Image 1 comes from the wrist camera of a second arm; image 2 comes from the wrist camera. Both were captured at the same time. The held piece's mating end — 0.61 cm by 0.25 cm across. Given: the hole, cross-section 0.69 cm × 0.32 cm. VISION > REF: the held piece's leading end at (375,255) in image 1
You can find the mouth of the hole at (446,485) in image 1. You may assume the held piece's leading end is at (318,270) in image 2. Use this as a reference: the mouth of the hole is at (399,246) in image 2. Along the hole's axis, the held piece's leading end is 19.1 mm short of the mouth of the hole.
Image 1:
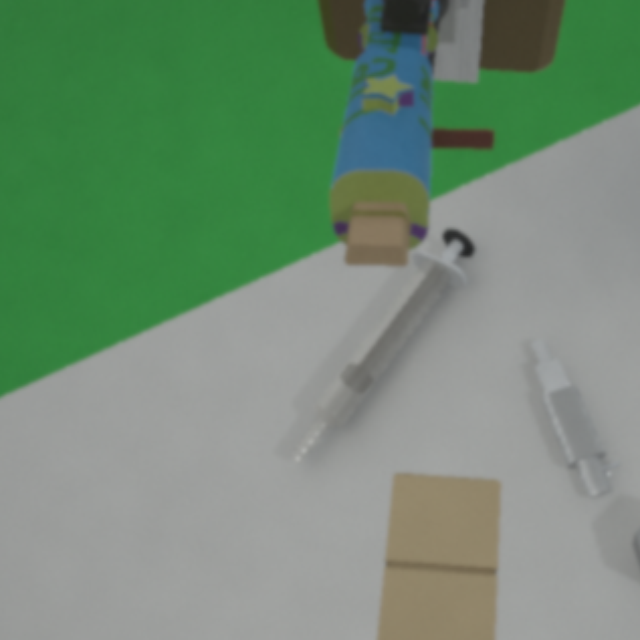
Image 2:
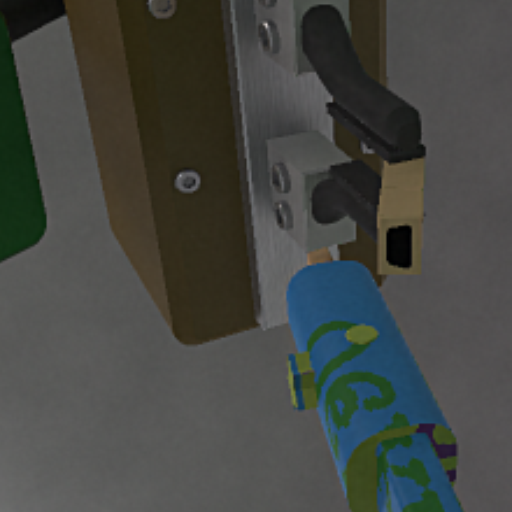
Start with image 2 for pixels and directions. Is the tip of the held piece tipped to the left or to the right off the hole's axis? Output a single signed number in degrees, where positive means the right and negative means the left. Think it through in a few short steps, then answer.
Tip at (318,270)
30 mm back along its center line: (385,432)
If it were straight, that would be at (276,457)
The difference has a component of 104.2 px to the right
At about 11.62 px/mm, that's 104.2 / 11.62 = 9.0 mm
Its rear end leans asin(9.0 / 30) = 17° that way, so its tip points to the left
Final answer: -17

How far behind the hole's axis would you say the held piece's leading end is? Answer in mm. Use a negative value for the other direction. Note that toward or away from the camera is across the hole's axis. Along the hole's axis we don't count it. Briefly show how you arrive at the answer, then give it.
Image 2: tip at (318,270), hole at (399,246)
Image 1: tip at (375,255), hole at (446,485)
Let g be the gap along the axis, d the offset away from image 2's camera, and s the offset to the right in image 2
s ≈ -9.6 mm
In image 2 it looks 3.5 mm out along the axis: 0.52 g + 0.85 d + 0.06 s = 3.5
In image 1 it looks 20.8 mm out along the axis: 0.94 g + 0.05 d - 0.33 s = 20.8
Solving: g = 19.1 mm, d = -6.9 mm
Final answer: -6.9

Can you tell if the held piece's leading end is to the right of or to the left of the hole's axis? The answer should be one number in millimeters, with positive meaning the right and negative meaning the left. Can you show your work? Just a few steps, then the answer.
Tip at (318,270), hole at (399,246)
Gap along the axis ≈ 19.1 mm
Pushed straight in, it lands at (335,193)
Its miss has a component of 71.1 px to the left
Scale that way ≈ 7.45 px/mm
Offset = 71.1 / 7.45 = 9.5 mm
Final answer: -9.5

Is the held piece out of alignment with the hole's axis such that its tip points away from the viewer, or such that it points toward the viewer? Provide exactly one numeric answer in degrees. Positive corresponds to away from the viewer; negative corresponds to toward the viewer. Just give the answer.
6
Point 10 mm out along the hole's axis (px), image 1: (453,389)
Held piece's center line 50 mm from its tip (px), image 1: (398,39)
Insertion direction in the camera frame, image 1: [-0.07, 0.91, -0.42]
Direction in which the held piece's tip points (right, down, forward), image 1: [-0.01, 0.73, -0.68]
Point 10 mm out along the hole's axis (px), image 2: (396,286)
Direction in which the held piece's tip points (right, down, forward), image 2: [-0.35, -0.48, 0.80]
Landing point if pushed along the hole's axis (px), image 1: (351,444)

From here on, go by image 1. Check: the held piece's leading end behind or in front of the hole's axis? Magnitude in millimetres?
In front, 7.9 mm

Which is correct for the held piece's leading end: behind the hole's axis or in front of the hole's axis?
In front
